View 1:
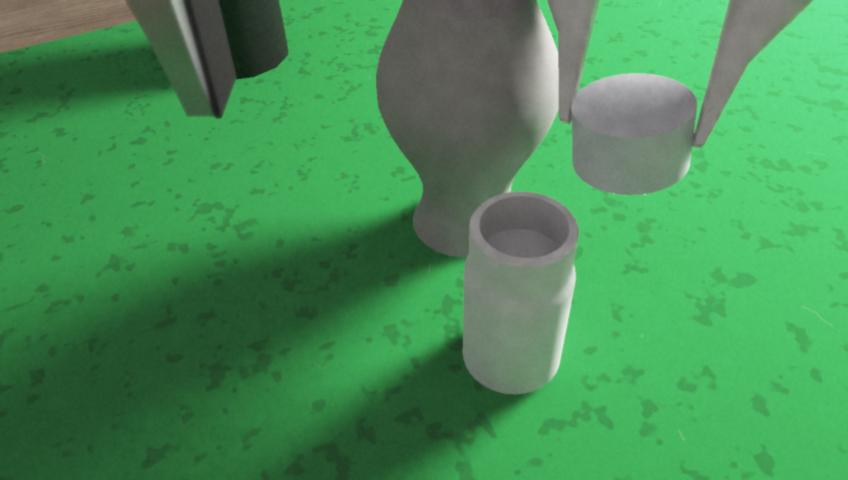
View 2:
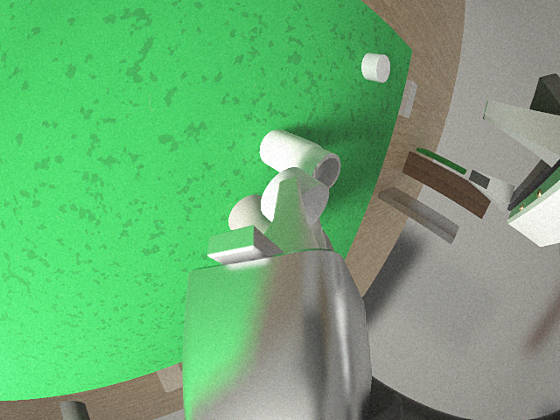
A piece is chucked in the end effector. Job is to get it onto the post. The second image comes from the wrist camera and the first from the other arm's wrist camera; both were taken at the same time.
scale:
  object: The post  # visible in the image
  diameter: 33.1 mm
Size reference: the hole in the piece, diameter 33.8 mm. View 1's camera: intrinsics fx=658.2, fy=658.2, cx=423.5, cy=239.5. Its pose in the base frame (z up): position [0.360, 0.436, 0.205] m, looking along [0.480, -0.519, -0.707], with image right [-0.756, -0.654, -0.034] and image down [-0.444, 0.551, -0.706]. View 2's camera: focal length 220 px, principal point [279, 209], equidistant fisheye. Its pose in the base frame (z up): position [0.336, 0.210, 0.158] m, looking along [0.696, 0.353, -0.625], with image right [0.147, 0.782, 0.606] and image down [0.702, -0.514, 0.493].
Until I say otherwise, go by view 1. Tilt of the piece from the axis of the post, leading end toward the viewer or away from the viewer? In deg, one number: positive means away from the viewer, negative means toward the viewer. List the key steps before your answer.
If it were straight, the piece would be seen about 53° from end-on
It's seen about 54° from end-on
Its tail end leans 54 - 53 = 1° away from the viewer, so its leading end points toward the viewer
Answer: -1
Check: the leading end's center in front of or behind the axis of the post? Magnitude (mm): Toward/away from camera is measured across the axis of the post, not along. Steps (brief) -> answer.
View 1: leading end at [629, 160], post at [523, 225]
View 2: leading end at [283, 193], post at [327, 174]
Let g be the gap along the axis, d the offset away from view 1's camera, and s the offset to the right in view 1
s ≈ 28.6 mm
In view 1 it looks 24.5 mm out along the axis: 0.73 g + 0.69 d - 0.07 s = 24.5
In view 2 it looks -18.2 mm out along the axis: 0.83 g - 0.19 d - 0.52 s = -18.2
Solving: g = 3.9 mm, d = 34.3 mm
Answer: 34.3 mm behind
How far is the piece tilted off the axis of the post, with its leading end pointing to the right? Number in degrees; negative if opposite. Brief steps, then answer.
Leading end at [629, 160]
20 mm back along its center line: [632, 107]
If it were straight, that would be at [641, 108]
The difference has a component of 9.2 px to the left
At about 3.4 px/mm, that's 9.2 / 3.4 = 2.7 mm
Its tail end leans asin(2.7 / 20) = 8° that way, so its leading end points to the right
Answer: 8
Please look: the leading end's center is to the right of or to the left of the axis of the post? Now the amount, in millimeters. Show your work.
Leading end at [629, 160], post at [523, 225]
Gap along the axis ≈ 3.6 mm
Pushed straight on, it lands at [627, 169]
Its miss has a component of 92.3 px to the right
Scale that way ≈ 3.23 px/mm
Offset = 92.3 / 3.23 = 28.6 mm
Answer: 28.6 mm right
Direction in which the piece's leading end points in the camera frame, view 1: [0.16, 0.73, 0.66]
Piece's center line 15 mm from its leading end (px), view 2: [300, 206]
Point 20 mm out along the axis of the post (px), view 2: [347, 185]
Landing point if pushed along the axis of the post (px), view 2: [280, 190]
